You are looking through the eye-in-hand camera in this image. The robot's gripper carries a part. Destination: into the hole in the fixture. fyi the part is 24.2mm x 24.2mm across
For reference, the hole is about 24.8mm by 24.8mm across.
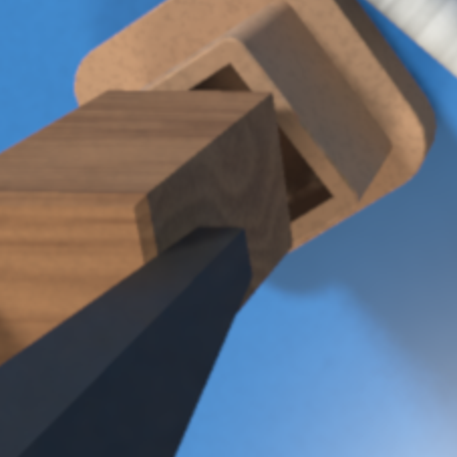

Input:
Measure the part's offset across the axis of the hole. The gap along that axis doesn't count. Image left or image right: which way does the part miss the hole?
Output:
Image left
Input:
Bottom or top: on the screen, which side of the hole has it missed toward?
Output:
top
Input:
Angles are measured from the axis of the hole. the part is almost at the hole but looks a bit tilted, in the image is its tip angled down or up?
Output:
its tip is angled down.
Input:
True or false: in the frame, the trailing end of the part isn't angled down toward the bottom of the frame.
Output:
True
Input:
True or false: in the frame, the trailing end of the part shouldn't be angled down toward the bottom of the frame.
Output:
False
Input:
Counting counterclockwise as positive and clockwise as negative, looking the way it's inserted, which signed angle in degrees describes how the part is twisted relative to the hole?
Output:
-31°
